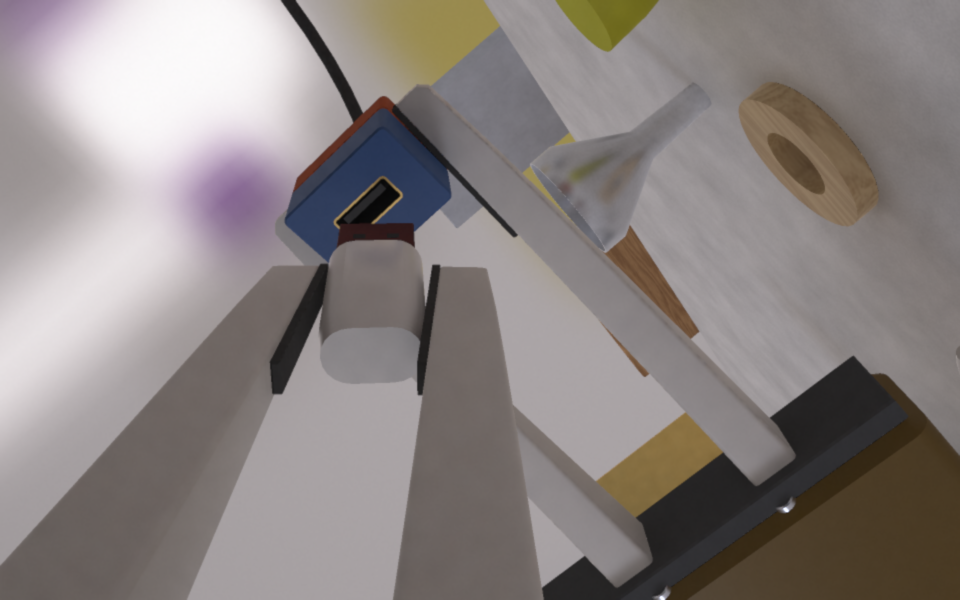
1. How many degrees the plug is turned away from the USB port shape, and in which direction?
43° clockwise

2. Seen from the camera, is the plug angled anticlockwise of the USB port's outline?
No

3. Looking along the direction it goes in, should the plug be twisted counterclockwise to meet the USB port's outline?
Yes.

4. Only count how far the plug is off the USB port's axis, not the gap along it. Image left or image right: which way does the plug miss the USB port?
Image right

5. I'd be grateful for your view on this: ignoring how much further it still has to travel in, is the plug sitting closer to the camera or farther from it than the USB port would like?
closer

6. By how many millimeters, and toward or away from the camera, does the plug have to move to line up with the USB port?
1.4 mm away from the camera.

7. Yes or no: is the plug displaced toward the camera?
Yes
